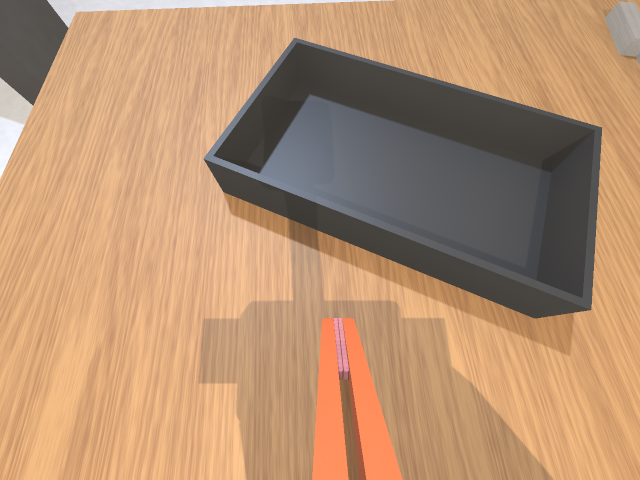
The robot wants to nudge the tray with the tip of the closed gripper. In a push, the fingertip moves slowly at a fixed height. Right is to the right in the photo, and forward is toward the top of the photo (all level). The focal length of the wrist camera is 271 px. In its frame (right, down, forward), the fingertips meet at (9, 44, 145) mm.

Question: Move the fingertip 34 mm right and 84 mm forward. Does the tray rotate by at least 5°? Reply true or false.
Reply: false

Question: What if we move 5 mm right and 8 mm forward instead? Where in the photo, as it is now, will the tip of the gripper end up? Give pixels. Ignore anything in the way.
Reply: (347, 305)

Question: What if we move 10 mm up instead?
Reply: (339, 319)
